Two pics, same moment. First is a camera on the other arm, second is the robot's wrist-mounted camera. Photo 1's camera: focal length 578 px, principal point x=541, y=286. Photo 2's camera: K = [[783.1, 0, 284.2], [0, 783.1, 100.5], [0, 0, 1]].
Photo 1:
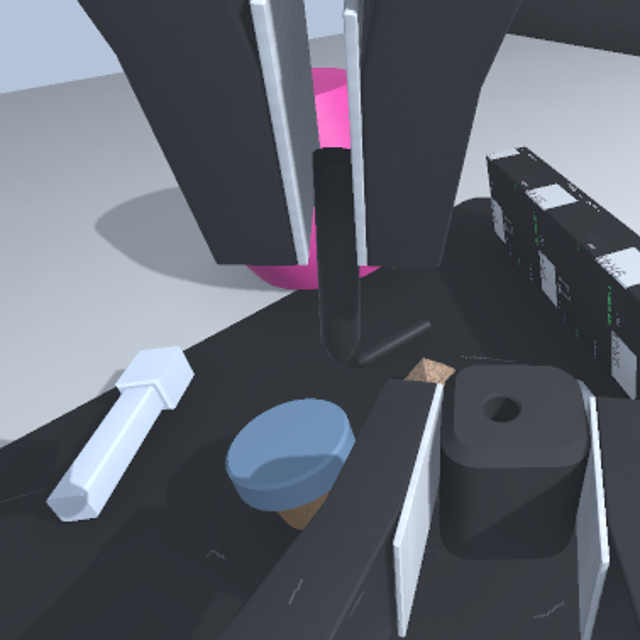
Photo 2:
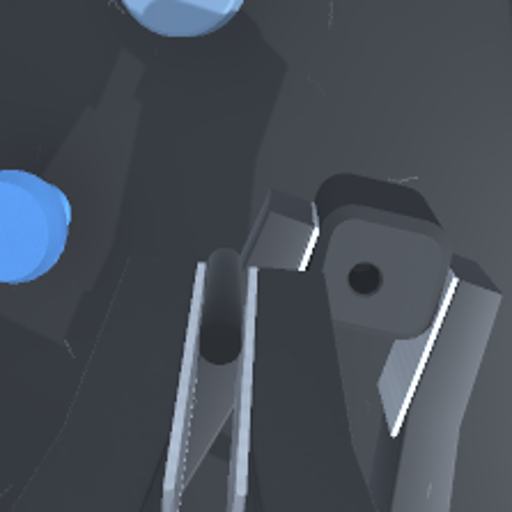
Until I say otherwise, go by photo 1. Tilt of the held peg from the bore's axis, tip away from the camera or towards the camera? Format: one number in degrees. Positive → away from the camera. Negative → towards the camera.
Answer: 0
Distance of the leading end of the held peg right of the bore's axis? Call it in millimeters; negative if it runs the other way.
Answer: -26.9
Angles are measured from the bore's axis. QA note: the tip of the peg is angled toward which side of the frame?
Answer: Left
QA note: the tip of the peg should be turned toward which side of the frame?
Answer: Right
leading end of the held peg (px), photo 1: x=340, y=355
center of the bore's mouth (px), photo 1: x=501, y=407
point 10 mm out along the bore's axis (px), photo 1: x=504, y=364
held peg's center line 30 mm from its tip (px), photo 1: x=337, y=189
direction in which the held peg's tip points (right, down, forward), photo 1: [-0.16, 0.84, 0.52]
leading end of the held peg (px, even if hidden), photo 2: x=225, y=257
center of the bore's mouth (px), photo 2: x=364, y=279
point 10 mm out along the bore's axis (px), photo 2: x=369, y=299
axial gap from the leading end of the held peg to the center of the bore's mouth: 10.0 mm
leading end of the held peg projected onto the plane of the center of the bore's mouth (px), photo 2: x=230, y=239
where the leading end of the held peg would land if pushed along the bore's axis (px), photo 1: x=346, y=399
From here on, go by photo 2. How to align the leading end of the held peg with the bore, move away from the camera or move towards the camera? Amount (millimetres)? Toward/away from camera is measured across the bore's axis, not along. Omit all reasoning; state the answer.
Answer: away, 8.0 mm
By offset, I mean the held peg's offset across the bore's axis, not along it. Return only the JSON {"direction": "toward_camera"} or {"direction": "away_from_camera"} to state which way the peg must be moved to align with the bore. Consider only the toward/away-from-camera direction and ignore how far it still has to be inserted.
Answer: {"direction": "away_from_camera"}
